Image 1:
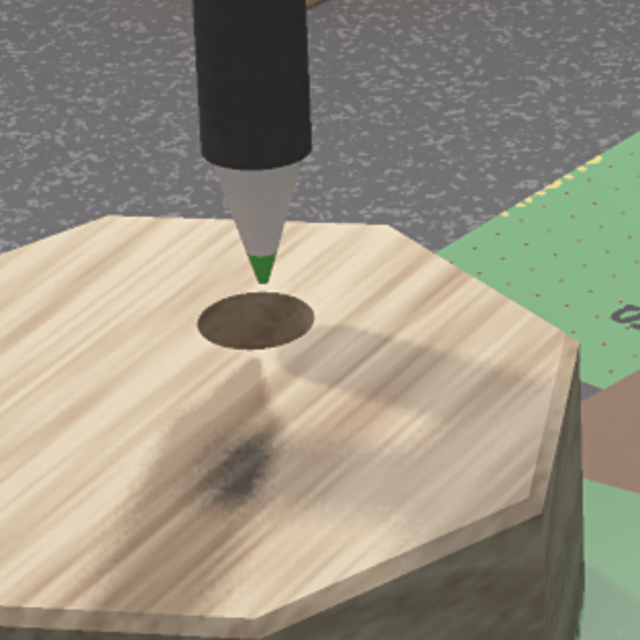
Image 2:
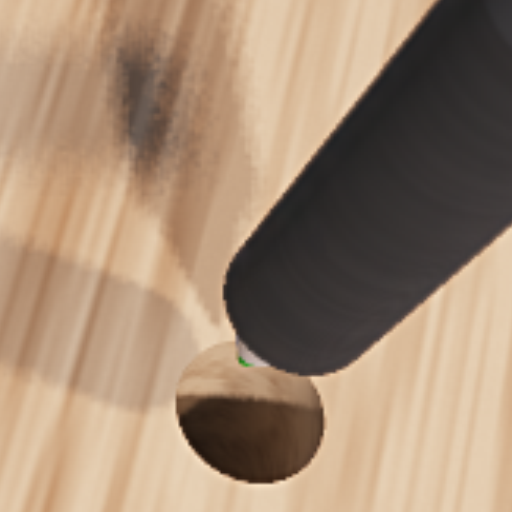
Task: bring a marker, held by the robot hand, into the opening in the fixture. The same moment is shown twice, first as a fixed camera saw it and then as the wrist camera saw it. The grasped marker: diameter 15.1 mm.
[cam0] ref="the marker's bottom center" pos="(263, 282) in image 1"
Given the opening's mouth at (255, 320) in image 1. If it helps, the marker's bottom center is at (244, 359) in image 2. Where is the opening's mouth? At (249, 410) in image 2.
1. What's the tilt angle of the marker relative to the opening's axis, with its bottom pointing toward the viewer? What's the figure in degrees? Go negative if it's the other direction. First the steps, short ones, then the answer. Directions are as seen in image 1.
If it were straight, the marker would be seen about 61° from end-on
It's seen about 66° from end-on
Its back end leans 66 - 61 = 5° away from the viewer, so its bottom points toward the viewer
=> 5
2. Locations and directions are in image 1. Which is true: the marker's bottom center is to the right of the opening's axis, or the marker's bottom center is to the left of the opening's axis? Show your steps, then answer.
Bottom at (263, 282), opening at (255, 320)
Gap along the axis ≈ 7.8 mm
Pushed straight in, it lands at (267, 331)
Its miss has a component of 10.2 px to the right
Scale that way ≈ 7.19 px/mm
Offset = 10.2 / 7.19 = 1.4 mm
=> Right
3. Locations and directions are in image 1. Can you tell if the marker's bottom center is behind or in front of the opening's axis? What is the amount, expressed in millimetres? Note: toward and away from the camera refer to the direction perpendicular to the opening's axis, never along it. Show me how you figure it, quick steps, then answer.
Image 1: bottom at (263, 282), opening at (255, 320)
Image 2: bottom at (244, 359), opening at (249, 410)
Let g be the gap along the axis, d the offset away from image 1's camera, and s the offset to the right in image 1
s ≈ 1.4 mm
In image 1 it looks 5.2 mm out along the axis: 0.87 g + 0.49 d = 5.2
In image 2 it looks -3.7 mm across the axis (right is positive): 0.85 d - 0.53 s = -3.7
Solving: g = 7.9 mm, d = -3.5 mm
=> In front, 3.5 mm
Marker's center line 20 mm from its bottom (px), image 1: (256, 147)
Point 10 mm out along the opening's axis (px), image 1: (251, 257)
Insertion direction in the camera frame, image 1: [0.04, 0.86, 0.50]
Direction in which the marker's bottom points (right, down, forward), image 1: [0.02, 0.90, 0.43]
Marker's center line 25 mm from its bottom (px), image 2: (318, 282)
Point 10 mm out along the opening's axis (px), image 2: (275, 378)
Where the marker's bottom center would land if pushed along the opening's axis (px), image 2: (225, 385)
